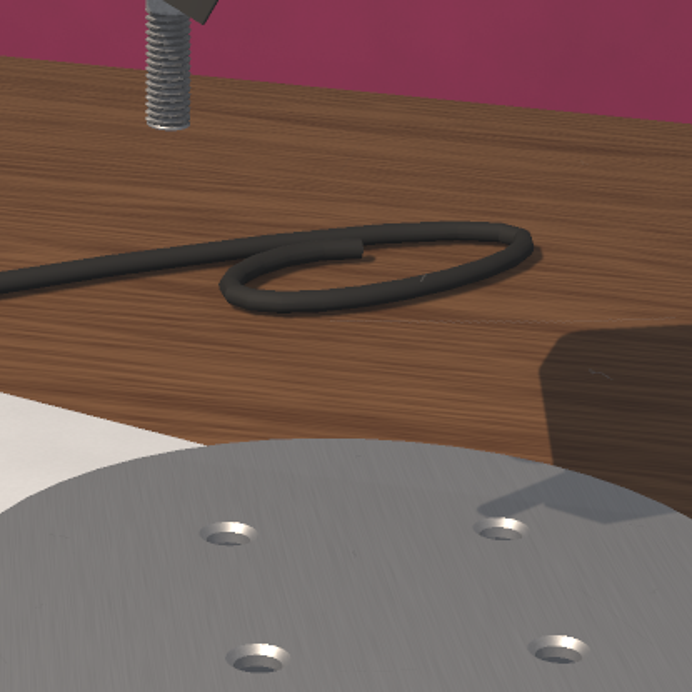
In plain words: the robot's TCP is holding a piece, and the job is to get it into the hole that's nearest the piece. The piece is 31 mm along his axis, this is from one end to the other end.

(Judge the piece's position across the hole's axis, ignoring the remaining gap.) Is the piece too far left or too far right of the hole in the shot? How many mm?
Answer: Left, 13 mm
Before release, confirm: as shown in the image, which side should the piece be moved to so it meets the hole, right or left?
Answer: Right
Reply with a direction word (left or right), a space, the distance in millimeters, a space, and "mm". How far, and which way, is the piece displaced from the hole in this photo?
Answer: left 13 mm
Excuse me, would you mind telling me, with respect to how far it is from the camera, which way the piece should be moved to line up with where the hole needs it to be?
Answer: Nearer the camera
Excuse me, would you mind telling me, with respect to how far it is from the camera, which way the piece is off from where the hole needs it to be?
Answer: Too far from the camera
